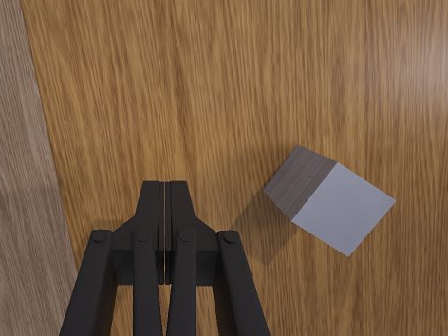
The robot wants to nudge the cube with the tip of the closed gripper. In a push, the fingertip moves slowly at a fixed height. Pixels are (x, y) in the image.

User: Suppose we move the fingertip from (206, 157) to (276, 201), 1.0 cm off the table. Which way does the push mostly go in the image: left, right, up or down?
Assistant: right

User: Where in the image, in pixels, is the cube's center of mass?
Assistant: (320, 195)

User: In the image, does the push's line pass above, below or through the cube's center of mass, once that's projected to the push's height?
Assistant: Below it

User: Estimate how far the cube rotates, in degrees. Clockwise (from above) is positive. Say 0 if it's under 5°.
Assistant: -56
